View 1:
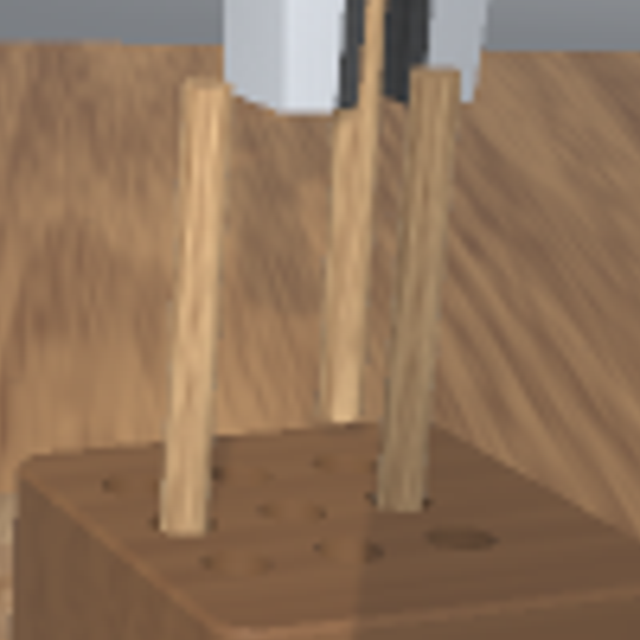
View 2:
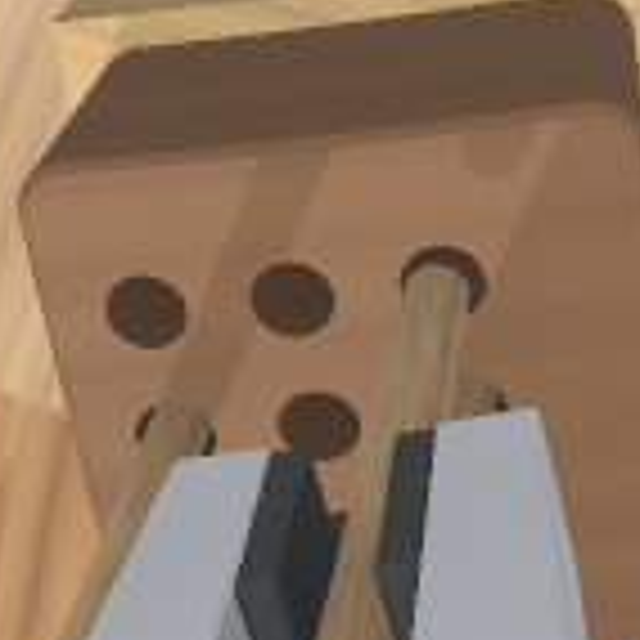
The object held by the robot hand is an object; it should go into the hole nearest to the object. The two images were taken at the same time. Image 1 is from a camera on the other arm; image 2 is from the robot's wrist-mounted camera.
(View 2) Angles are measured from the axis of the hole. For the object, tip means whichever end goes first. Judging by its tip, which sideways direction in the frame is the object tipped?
Right
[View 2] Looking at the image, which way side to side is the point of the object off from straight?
Right
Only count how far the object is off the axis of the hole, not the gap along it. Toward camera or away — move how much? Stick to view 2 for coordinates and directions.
2 mm away from the camera.
